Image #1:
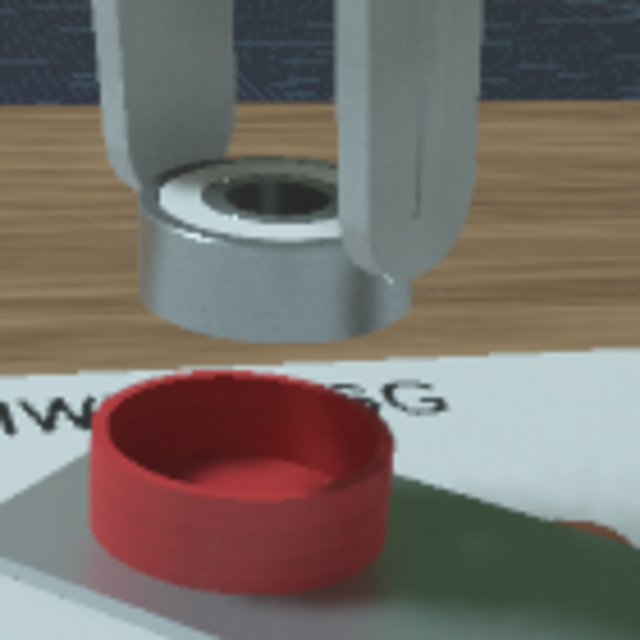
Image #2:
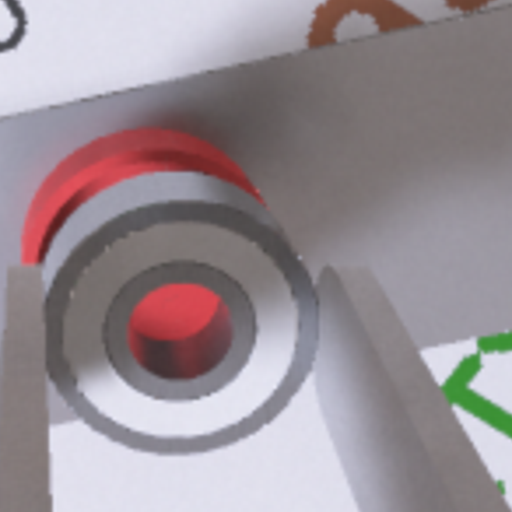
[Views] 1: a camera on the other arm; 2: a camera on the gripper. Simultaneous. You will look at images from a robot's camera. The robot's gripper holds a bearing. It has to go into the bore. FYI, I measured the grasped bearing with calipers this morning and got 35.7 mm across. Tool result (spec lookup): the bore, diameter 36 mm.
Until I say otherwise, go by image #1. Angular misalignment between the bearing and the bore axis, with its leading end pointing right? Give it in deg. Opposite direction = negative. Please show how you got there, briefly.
Leading end at (273, 288)
10 mm back along its center line: (277, 215)
If it were straight, that would be at (279, 214)
The difference has a component of 2.0 px left
At about 7.89 px/mm, that's 2.0 / 7.89 = 0.3 mm
Its rear end leans asin(0.3 / 10) = 2° that way, so its leading end points right
Answer: 2

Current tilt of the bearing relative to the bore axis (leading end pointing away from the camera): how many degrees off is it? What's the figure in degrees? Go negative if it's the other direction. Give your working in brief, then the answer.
Leading end at (273, 288)
10 mm back along its center line: (277, 215)
If it were straight, that would be at (279, 214)
The difference has a component of 0.7 px closer to the camera
At about 2.41 px/mm, that's 0.7 / 2.41 = 0.3 mm
Its rear end leans asin(0.3 / 10) = 2° that way, so its leading end points farther from the camera
Answer: 2

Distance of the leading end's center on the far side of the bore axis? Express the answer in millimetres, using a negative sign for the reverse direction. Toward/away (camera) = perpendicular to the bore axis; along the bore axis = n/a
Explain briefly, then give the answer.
Image #1: leading end at (273, 288), bore at (242, 429)
Image #2: leading end at (169, 295), bore at (153, 276)
Let g be the gap along the axis, d the offset away from image #1's camera, and s the offset to the right in image #1
s ≈ 2.8 mm
In image #1 it looks 18.5 mm out along the axis: 0.91 g + 0.42 d = 18.5
In image #2 it looks 3.1 mm out along the axis: 0.35 g - 0.86 d - 0.38 s = 3.1
Solving: g = 19.0 mm, d = 2.9 mm
Answer: 2.9

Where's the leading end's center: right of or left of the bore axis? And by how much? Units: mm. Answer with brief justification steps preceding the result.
Leading end at (273, 288), bore at (242, 429)
Gap along the axis ≈ 19.0 mm
Pushed straight in, it lands at (264, 421)
Its miss has a component of 21.1 px right
Scale that way ≈ 7.54 px/mm
Offset = 21.1 / 7.54 = 2.8 mm
Answer: 2.8 mm right
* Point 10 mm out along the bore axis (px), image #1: (247, 360)
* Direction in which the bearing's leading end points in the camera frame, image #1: [-0.02, 0.91, 0.41]
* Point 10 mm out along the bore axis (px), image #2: (160, 300)
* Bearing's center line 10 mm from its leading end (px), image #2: (178, 325)
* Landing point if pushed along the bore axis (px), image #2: (154, 251)
